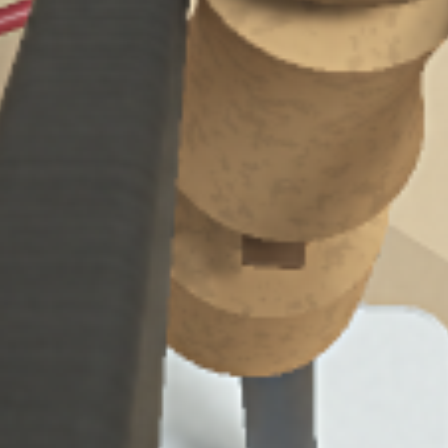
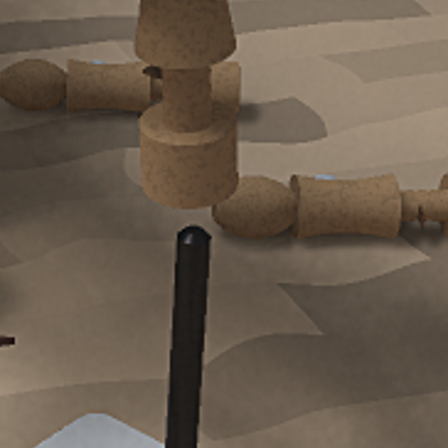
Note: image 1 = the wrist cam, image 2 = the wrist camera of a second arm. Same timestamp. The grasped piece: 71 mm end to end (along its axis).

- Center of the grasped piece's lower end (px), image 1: [246, 264]
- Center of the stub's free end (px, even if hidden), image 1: [271, 269]
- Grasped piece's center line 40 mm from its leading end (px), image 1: [315, 16]
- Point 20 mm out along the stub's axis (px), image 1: [265, 157]
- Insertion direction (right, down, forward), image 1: [0.00, 0.48, 0.88]
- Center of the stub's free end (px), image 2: [194, 229]
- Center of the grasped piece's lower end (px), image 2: [190, 184]
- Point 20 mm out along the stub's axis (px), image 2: [201, 123]
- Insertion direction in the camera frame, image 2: [0.02, 0.91, 0.42]
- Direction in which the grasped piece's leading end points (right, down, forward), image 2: [0.12, 0.86, 0.49]
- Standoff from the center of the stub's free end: 7.3 mm
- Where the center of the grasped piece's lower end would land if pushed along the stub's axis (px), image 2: [187, 222]
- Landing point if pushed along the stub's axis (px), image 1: [249, 302]

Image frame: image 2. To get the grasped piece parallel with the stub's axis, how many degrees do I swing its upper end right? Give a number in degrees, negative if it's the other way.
4.6

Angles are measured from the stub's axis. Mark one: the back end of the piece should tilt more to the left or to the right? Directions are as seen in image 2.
right

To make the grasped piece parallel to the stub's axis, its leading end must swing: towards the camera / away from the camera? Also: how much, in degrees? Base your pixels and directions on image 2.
Towards, 5.5°

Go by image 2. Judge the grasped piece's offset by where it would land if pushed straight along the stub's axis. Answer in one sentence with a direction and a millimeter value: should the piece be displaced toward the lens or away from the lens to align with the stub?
It should be displaced 2.6 mm toward the lens.

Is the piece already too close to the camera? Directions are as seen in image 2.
No
